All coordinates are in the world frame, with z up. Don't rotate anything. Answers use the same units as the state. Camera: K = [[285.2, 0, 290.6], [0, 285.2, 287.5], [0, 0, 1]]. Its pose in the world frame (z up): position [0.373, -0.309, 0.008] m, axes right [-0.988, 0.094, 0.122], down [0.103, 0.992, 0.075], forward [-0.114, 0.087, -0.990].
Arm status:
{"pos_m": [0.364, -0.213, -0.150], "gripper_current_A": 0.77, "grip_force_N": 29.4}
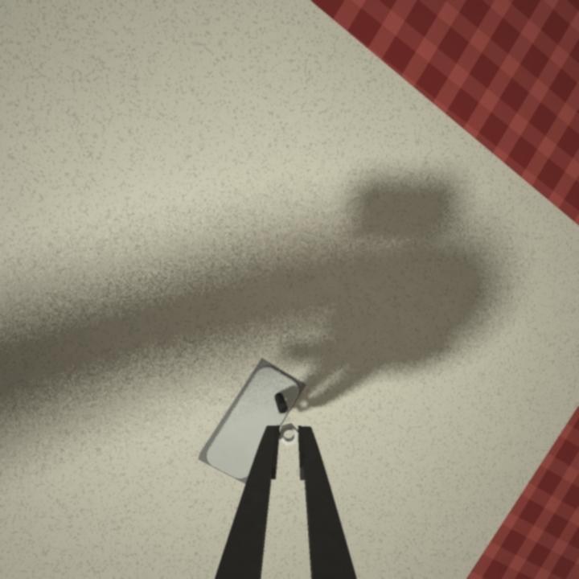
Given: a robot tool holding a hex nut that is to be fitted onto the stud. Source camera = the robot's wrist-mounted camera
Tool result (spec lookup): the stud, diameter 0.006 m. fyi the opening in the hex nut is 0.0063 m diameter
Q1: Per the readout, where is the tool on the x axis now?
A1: 0.364 m
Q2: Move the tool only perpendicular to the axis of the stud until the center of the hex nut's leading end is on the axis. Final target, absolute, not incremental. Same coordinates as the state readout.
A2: [0.366, -0.226, -0.151]
